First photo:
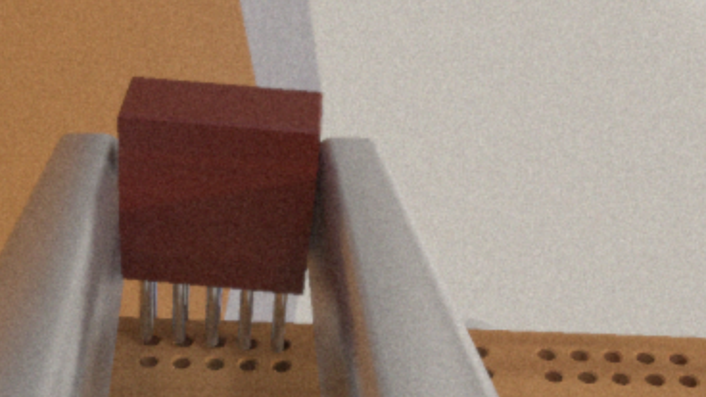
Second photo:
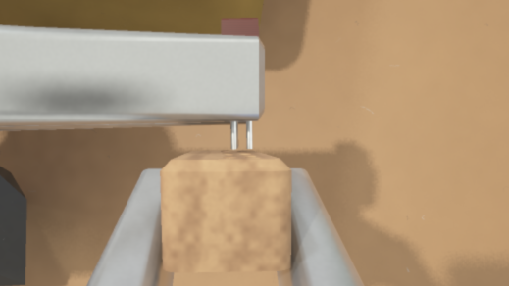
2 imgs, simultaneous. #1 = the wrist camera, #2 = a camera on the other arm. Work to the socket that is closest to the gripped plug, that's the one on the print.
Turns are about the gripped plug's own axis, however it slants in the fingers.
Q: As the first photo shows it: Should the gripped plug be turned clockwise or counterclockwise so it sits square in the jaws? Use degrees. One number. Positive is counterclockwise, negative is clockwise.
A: 5

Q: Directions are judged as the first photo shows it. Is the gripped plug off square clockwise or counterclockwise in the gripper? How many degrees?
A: 5° clockwise

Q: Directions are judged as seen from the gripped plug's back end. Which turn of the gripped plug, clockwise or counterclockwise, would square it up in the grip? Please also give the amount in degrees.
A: 5° counterclockwise

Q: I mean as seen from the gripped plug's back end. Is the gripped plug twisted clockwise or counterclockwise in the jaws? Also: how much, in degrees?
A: 5° clockwise
